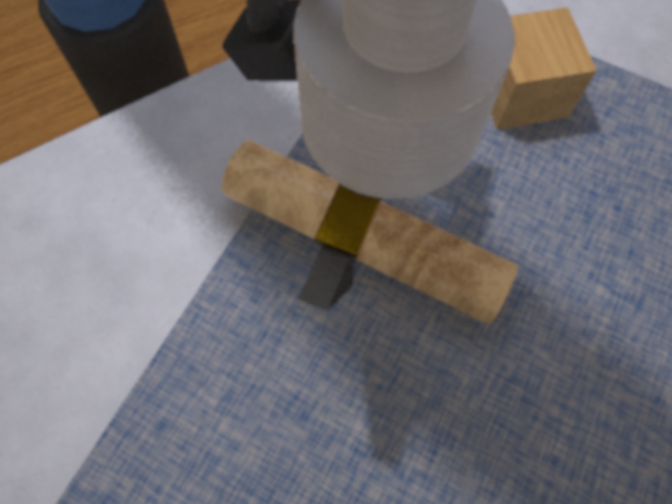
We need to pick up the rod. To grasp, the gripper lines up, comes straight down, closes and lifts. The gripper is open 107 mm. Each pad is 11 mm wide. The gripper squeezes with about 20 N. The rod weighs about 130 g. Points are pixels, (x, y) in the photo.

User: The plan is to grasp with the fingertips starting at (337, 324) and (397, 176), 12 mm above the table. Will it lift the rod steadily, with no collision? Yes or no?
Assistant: Yes
